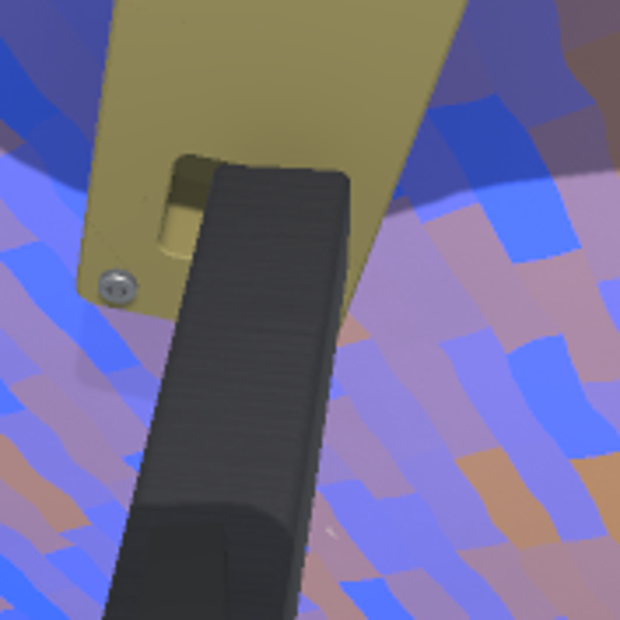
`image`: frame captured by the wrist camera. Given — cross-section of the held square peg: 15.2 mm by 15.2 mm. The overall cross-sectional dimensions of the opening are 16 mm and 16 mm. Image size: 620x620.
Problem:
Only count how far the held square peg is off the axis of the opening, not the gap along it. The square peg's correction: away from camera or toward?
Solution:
Away from the camera.

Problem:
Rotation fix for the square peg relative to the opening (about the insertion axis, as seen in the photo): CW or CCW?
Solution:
CW

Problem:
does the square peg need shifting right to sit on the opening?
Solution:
no

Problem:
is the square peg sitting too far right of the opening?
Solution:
yes

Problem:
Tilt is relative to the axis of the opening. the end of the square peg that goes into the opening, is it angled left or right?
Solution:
right

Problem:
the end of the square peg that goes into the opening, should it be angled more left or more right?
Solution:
left
